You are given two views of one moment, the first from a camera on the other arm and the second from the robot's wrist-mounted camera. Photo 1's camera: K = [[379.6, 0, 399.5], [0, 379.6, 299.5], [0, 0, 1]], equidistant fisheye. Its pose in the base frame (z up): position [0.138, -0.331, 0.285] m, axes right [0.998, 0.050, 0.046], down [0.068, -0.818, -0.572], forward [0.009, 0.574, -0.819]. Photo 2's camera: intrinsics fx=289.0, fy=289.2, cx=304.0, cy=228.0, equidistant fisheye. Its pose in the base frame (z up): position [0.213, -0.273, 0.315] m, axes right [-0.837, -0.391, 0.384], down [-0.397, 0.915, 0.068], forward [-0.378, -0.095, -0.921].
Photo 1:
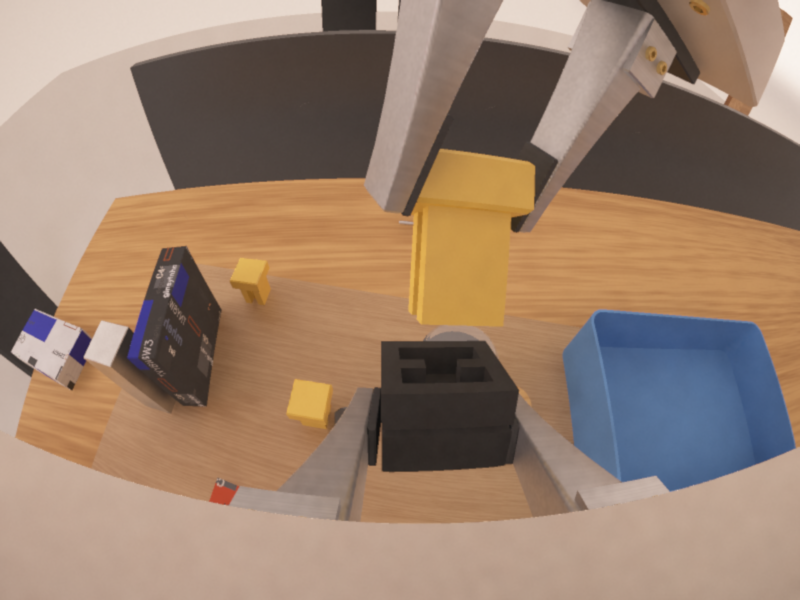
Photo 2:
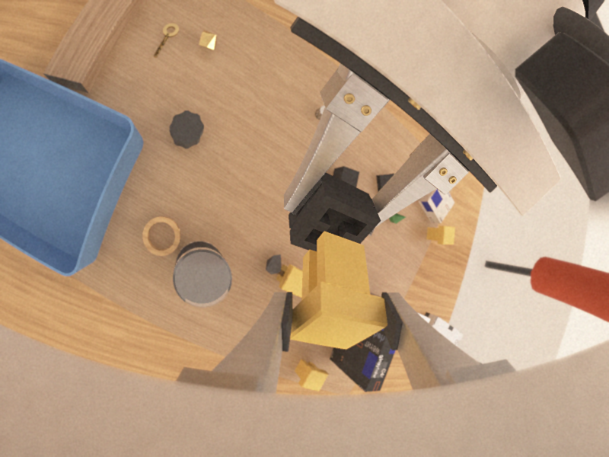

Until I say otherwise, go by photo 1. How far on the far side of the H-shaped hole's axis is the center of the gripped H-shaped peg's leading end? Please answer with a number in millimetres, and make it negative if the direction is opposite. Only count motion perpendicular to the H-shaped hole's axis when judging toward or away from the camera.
2.5
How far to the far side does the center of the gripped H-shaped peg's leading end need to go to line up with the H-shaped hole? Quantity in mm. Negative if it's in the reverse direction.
-2.5
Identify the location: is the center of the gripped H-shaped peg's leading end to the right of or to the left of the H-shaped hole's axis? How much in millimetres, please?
right, 1.8 mm
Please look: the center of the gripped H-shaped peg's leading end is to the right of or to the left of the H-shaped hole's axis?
right
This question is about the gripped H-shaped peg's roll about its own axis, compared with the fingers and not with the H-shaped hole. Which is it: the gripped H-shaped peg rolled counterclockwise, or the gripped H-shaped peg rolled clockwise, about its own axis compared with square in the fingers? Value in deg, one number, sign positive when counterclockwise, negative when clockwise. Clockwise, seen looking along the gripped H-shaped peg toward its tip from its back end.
-26
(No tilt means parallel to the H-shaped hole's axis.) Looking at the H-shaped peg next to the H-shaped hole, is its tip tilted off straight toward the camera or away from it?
Its tip is tilted off toward the camera.
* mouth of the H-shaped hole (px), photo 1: (442, 363)
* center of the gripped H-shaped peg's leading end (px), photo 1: (452, 318)
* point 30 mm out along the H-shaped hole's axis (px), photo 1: (448, 244)
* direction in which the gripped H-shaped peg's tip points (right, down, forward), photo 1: [-0.06, 0.99, 0.12]
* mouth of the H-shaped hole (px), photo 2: (335, 232)
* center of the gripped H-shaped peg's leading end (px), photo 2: (333, 251)
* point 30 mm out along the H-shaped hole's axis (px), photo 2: (348, 283)
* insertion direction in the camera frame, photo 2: [-0.09, -0.65, 0.75]
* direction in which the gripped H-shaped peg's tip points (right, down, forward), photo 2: [0.03, -0.73, 0.68]
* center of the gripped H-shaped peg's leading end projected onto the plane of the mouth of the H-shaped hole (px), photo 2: (329, 234)
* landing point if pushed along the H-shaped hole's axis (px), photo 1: (449, 359)
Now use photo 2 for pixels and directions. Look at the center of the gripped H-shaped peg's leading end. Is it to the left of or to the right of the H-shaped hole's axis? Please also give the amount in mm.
left, 3.1 mm
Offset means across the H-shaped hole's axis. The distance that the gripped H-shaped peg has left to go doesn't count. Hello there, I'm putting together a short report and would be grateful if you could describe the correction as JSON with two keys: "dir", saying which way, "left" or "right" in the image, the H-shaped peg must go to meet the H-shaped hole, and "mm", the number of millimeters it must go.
{"dir": "right", "mm": 3.1}
